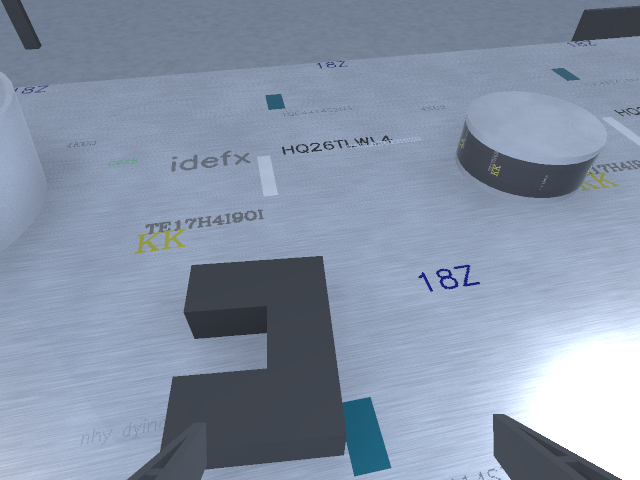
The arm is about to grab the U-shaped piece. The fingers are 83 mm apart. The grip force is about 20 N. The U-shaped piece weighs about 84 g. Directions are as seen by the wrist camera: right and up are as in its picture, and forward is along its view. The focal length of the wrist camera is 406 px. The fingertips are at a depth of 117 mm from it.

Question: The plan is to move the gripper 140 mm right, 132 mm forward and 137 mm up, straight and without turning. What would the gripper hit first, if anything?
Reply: Nothing

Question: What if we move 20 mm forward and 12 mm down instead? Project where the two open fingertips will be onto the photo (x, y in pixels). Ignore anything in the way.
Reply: (223, 449) and (468, 442)

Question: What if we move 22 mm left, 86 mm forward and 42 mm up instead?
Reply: (210, 272) and (377, 269)

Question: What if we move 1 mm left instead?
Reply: (204, 443) and (491, 435)
